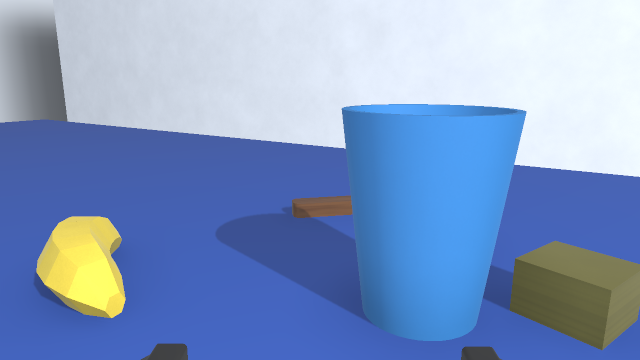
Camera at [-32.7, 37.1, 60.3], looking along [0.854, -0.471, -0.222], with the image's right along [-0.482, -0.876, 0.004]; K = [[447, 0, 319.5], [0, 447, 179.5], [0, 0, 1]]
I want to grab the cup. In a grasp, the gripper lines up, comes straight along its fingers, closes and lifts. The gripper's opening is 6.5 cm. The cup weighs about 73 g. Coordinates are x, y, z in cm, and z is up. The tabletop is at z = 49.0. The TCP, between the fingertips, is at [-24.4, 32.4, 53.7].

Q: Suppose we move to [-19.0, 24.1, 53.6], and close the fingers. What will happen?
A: It slips out as the fingers close.
